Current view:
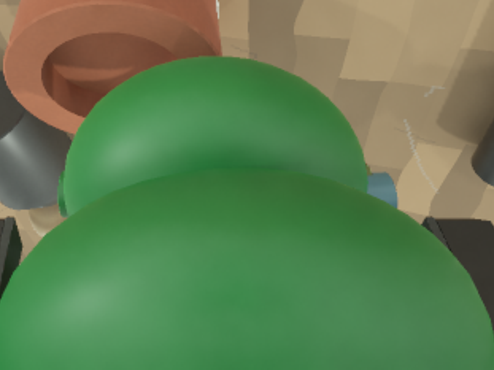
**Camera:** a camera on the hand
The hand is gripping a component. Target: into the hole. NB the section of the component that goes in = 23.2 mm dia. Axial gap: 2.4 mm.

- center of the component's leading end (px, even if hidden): [201, 98]
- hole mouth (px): [113, 82]
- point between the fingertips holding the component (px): [217, 230]
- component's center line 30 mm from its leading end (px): [223, 286]
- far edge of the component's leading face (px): [198, 132]
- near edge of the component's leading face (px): [204, 58]
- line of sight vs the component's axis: 49°
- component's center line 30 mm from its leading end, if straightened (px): [216, 295]
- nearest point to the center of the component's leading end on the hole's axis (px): [112, 93]
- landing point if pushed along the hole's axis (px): [200, 86]
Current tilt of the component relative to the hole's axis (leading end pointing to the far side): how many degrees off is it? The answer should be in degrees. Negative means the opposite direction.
5
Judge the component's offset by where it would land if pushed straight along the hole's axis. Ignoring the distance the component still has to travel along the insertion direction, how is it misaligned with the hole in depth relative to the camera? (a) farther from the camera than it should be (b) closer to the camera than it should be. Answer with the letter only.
a
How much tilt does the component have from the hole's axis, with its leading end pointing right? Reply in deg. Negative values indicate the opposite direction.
-1
